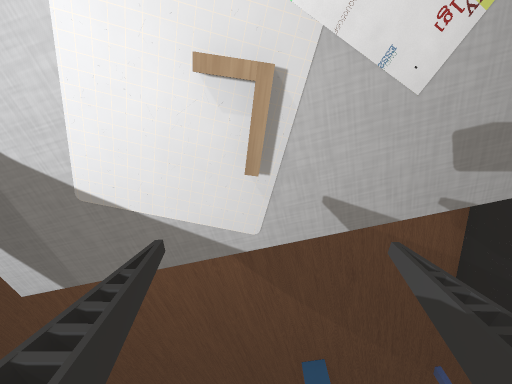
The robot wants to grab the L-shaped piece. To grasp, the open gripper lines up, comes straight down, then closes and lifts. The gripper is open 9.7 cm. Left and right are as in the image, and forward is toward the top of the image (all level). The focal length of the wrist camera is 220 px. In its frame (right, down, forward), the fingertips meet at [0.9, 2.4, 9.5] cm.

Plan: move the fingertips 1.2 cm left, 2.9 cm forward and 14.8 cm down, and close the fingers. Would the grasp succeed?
Yes.

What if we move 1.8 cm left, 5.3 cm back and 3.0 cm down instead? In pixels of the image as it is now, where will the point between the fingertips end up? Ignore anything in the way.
[242, 279]
